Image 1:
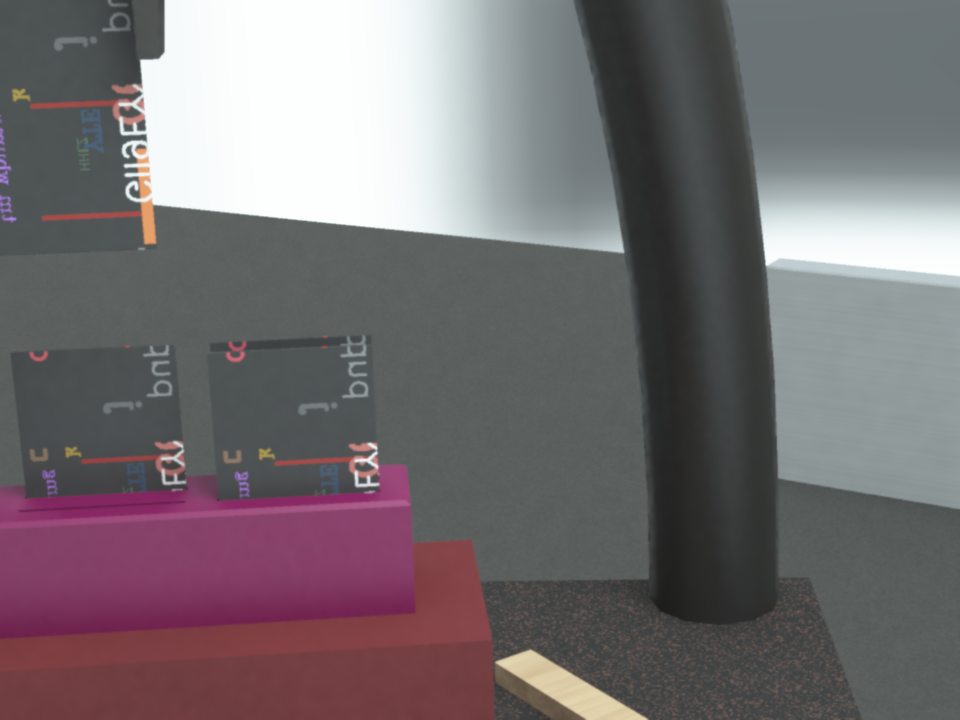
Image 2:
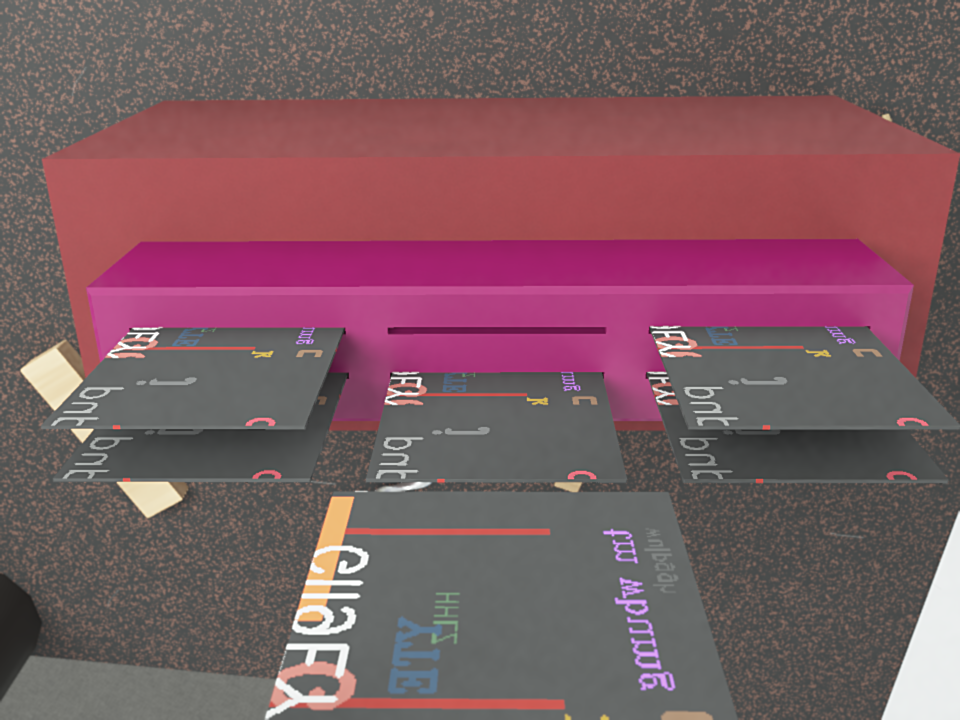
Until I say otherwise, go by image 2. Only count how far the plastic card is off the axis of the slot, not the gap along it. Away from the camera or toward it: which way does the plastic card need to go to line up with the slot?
away

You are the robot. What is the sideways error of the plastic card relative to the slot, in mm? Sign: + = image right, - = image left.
+1 mm

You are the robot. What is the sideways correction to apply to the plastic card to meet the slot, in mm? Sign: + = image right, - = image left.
-1 mm

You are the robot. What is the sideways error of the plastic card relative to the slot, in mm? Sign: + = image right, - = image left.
+1 mm
